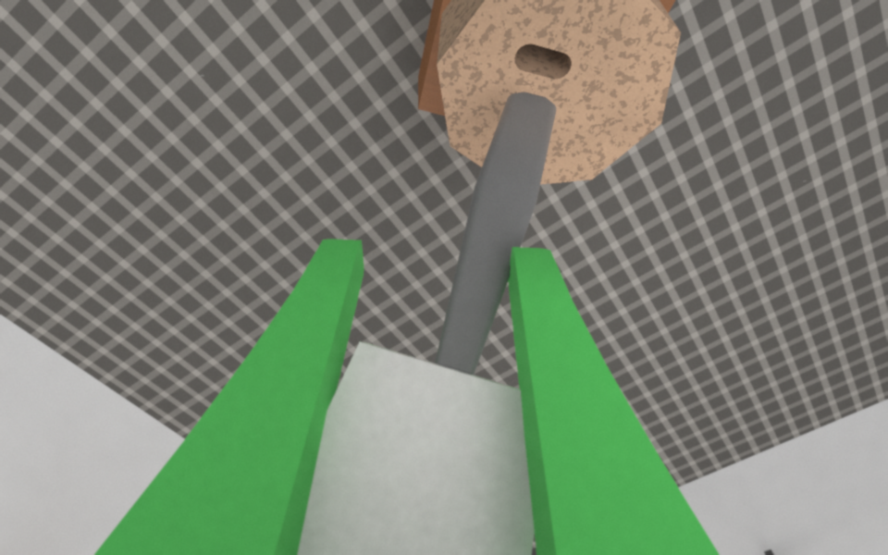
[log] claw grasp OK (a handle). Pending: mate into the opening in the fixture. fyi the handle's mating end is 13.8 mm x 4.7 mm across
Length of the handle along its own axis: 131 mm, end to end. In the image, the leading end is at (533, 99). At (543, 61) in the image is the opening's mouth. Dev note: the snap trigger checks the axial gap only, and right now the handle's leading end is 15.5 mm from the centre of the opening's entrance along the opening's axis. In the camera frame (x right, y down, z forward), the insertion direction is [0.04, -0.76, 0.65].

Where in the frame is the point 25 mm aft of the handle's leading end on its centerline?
(519, 146)
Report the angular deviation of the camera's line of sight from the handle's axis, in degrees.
26
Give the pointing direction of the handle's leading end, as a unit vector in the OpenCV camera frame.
[0.26, -0.71, 0.66]
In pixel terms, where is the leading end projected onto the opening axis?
(548, 88)
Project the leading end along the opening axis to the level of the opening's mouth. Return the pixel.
(529, 72)
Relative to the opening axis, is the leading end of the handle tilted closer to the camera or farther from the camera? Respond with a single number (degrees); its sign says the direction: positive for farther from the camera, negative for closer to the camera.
6
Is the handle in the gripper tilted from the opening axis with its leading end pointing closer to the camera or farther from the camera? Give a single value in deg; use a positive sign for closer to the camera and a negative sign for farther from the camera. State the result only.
-6
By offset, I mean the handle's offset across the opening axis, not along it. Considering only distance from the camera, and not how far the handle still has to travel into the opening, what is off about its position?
It is too far from the camera
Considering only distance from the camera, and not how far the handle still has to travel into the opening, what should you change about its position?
Move it closer to the camera
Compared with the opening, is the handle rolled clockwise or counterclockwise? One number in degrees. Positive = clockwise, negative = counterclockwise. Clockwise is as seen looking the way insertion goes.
-7
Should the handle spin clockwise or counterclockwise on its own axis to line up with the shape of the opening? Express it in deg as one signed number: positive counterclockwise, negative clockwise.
-7
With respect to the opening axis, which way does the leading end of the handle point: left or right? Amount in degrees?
11° right
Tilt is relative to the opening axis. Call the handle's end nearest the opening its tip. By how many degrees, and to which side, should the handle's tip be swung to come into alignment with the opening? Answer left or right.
11 degrees, left
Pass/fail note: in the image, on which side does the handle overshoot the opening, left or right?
Left
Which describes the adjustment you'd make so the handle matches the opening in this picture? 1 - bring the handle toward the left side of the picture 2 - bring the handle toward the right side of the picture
2
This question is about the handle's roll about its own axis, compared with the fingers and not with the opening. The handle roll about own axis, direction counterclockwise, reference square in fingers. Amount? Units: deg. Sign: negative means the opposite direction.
-6
